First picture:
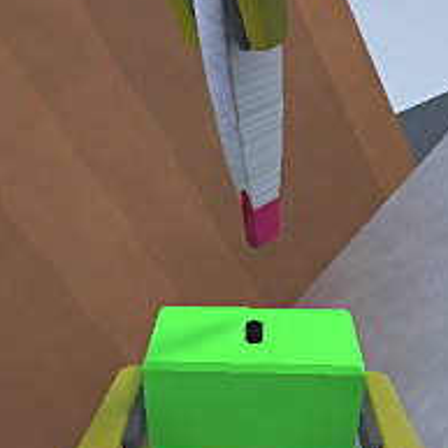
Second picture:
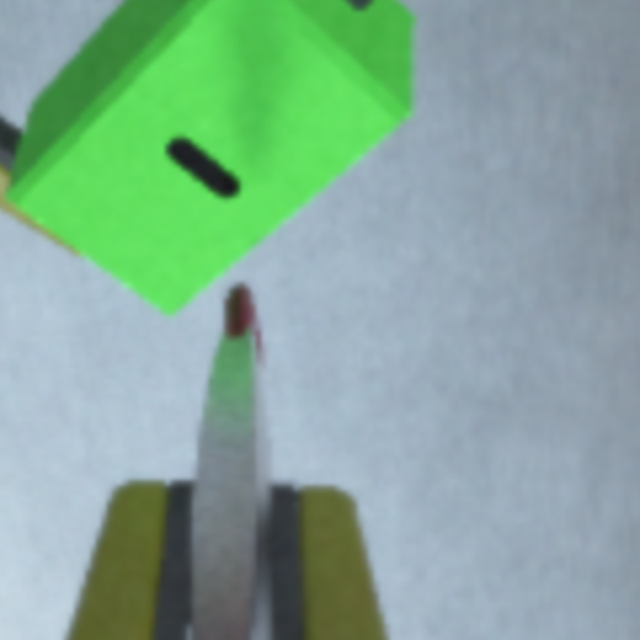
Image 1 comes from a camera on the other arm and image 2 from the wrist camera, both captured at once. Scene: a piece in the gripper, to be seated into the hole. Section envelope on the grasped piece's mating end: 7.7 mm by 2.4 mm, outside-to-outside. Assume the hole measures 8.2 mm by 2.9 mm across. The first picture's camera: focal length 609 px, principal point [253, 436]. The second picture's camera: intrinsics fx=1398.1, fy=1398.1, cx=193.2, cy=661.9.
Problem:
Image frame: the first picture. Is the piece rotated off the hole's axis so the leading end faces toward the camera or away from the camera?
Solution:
Away
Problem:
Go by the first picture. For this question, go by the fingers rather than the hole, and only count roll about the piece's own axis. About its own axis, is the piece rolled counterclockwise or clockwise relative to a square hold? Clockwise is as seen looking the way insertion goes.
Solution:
Counterclockwise
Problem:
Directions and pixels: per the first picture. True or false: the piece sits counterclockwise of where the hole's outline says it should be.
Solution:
False.
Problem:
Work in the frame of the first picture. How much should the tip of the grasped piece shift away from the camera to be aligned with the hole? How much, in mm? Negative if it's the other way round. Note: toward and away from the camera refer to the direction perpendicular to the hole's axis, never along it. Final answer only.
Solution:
-7.6
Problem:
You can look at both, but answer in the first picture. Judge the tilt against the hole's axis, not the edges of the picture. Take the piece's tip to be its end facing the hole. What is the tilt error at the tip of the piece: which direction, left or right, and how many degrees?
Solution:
Right, 8.1°
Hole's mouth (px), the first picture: [254, 331]
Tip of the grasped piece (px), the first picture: [264, 240]
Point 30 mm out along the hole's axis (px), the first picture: [258, 122]
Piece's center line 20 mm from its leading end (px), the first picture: [248, 98]
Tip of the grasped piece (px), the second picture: [244, 314]
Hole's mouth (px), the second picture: [203, 168]
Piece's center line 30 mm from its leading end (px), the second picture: [237, 546]
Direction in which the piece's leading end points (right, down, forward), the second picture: [0.04, -0.74, 0.67]
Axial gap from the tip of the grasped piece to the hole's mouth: 12.0 mm
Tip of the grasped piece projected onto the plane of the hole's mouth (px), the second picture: [255, 226]
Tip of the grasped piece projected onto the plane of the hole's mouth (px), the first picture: [262, 311]
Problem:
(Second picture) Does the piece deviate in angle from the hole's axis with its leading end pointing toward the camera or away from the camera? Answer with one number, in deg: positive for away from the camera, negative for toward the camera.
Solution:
8.0
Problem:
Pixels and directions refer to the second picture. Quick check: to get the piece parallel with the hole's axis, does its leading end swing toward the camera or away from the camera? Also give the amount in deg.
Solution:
Toward, 8.0 deg
